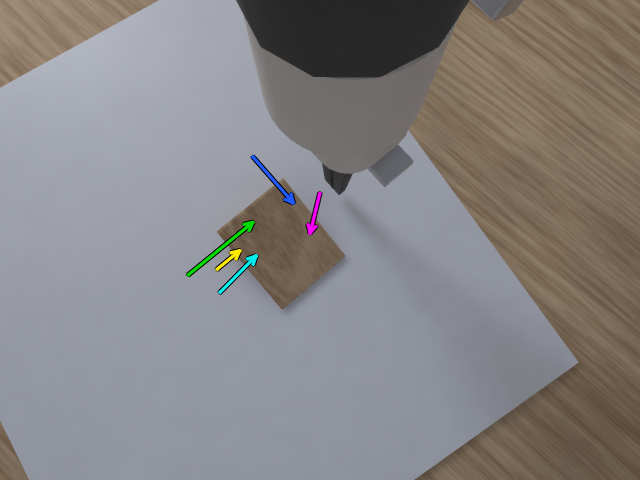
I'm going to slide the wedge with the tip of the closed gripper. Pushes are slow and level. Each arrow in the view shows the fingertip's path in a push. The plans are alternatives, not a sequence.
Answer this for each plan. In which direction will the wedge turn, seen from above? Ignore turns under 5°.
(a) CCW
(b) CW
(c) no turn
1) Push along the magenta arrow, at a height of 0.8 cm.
b
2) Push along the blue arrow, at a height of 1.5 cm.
b
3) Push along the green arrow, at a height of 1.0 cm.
b
